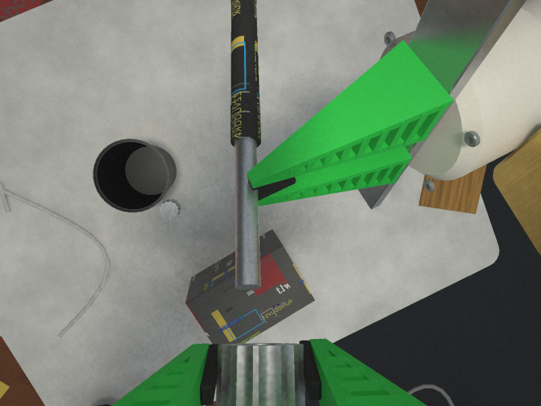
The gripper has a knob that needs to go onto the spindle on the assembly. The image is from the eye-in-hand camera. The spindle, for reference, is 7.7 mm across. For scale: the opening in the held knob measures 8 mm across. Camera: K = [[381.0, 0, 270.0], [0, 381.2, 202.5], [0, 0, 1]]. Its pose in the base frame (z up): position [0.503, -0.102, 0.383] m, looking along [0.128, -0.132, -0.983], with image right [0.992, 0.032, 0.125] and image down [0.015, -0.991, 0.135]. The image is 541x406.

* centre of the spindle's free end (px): [248, 287]
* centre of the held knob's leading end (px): [260, 344]
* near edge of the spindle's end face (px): [248, 284]
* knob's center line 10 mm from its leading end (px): [260, 394]
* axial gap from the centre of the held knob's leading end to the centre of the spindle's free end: 18 mm
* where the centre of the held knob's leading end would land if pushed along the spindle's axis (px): [258, 264]
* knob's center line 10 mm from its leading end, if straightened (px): [262, 394]

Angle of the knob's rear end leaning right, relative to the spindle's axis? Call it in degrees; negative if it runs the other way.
-1.7

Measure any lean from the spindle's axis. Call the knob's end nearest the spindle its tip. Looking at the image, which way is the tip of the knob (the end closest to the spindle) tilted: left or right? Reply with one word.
right

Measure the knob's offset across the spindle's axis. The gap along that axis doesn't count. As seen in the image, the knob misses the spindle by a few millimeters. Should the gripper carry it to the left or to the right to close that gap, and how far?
To the left, 3 mm

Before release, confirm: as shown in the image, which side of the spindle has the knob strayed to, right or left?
Right

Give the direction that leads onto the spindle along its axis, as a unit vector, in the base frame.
[0.00, 0.84, -0.54]

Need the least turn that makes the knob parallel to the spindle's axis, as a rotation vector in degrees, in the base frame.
[-6, 1, 1]

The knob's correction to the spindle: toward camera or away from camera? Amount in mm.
Away from camera, 25 mm.

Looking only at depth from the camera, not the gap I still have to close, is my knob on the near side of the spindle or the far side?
It's on the near side.

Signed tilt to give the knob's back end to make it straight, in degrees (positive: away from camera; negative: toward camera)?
-6.3°

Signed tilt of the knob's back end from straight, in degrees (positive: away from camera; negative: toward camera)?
+6.3°
